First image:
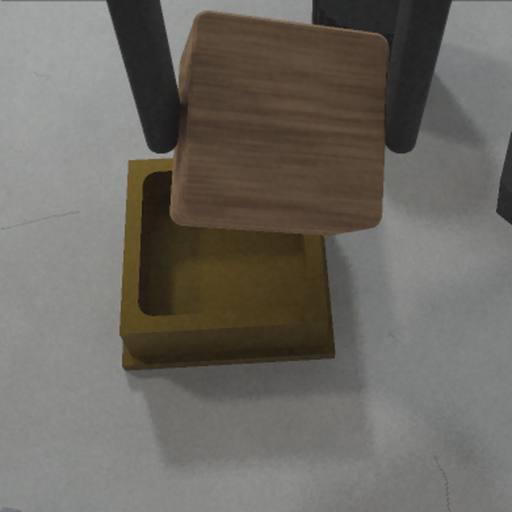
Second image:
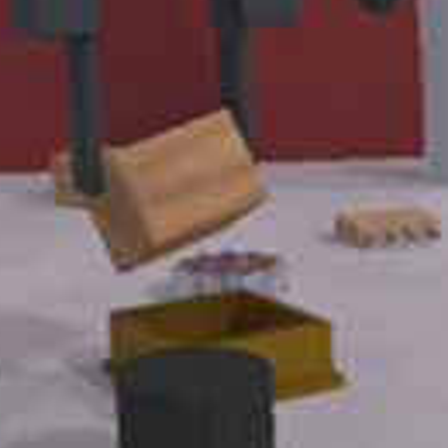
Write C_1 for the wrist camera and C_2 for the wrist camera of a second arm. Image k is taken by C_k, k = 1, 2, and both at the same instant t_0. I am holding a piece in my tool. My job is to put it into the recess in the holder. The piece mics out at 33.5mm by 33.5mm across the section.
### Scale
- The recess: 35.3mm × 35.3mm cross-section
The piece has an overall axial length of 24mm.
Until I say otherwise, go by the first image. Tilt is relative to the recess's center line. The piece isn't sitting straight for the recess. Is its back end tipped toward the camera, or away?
Toward
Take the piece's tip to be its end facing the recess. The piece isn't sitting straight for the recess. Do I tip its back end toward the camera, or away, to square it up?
Away
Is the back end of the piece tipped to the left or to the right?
right
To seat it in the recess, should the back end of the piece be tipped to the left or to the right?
left
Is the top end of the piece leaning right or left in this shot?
Right.
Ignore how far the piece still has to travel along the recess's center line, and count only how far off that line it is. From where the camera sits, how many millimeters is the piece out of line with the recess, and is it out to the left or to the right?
9.9 mm, to the right
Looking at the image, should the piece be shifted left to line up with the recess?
Yes
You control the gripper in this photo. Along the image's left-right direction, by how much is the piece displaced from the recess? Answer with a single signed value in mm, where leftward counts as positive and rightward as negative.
-9.9 mm
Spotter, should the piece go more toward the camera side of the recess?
Yes
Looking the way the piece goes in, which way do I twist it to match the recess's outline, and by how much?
Counterclockwise, 3°
